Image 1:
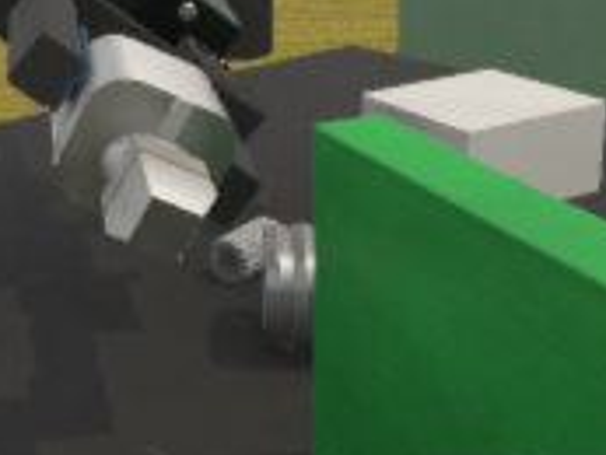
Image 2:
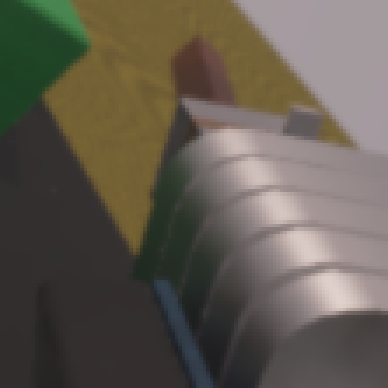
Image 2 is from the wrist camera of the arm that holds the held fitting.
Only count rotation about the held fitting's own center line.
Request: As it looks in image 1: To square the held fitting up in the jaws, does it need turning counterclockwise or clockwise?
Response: Clockwise
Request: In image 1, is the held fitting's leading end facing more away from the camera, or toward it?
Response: Toward
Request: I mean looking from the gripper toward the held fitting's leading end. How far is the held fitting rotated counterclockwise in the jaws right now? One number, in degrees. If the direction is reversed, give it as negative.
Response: -11
